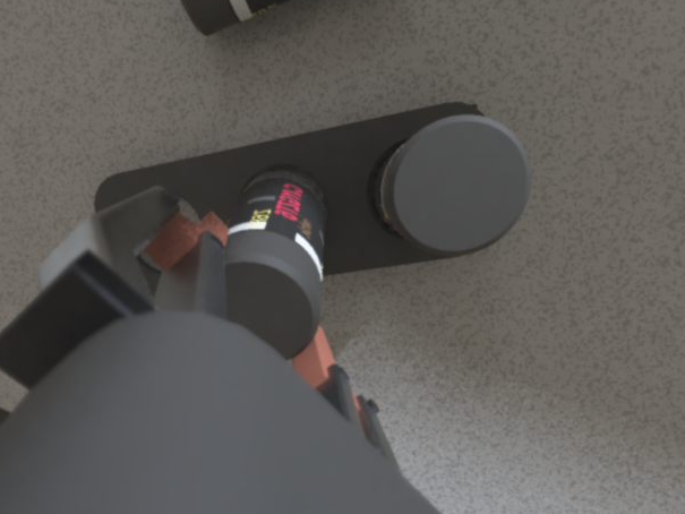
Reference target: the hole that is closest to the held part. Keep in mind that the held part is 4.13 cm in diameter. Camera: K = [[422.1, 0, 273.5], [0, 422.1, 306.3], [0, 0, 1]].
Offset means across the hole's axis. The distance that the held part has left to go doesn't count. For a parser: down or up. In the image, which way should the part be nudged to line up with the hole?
down
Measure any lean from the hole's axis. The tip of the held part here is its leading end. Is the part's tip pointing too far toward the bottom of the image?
No
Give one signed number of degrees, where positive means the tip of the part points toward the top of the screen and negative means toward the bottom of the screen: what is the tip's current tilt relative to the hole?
17
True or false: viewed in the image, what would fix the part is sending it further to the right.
False
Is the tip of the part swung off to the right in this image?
No.
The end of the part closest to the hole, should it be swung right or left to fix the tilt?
It should be swung right.
